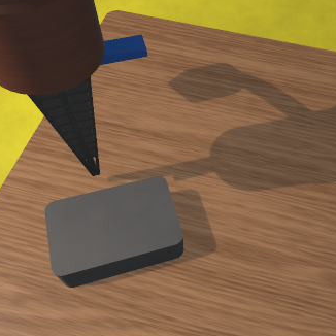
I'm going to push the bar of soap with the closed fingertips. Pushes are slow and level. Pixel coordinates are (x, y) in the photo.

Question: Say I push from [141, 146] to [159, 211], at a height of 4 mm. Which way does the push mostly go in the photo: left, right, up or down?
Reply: down

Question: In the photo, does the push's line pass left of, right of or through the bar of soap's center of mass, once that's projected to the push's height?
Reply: Right of it

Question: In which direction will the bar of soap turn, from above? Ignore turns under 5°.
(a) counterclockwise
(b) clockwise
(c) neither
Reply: b
